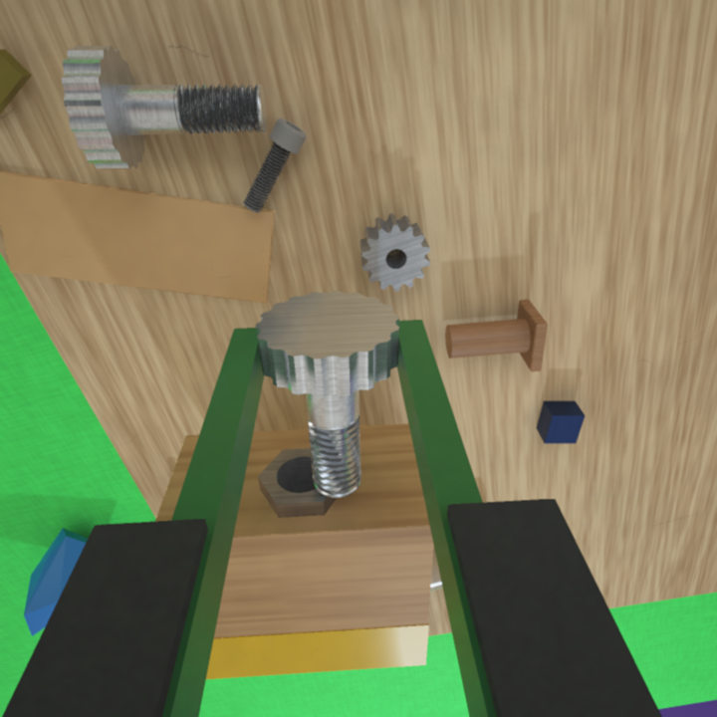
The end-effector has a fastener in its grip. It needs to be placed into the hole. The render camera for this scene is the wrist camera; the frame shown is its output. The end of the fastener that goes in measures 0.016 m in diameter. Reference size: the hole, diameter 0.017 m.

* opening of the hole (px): (301, 474)
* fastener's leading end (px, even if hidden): (337, 480)
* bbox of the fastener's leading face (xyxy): [315, 465, 359, 497]
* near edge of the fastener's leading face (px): (339, 497)
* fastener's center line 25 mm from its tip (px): (333, 420)
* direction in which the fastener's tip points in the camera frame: [0.02, 0.85, 0.53]
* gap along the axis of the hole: 1.2 mm
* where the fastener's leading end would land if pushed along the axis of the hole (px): (337, 483)
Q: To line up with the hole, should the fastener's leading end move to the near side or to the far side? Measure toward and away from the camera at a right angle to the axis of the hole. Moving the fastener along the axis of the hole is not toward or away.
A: far side
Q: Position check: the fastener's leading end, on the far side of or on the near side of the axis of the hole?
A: near side
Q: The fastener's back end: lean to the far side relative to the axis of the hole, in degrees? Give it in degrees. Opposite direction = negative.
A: 0
